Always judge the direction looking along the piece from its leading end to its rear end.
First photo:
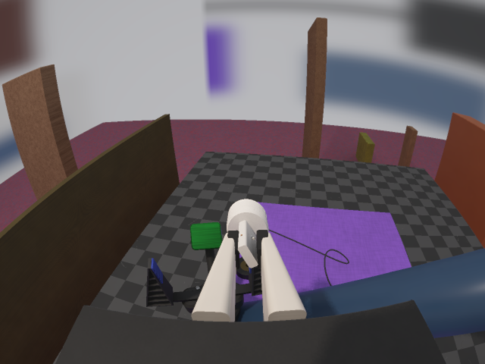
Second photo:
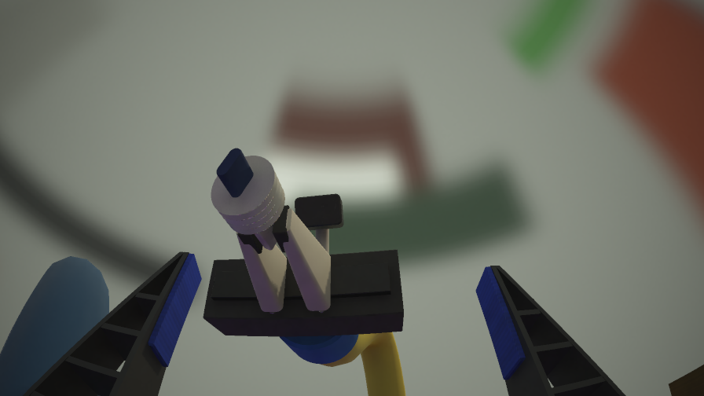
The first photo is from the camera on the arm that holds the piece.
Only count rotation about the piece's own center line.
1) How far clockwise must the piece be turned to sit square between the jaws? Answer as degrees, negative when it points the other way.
-26
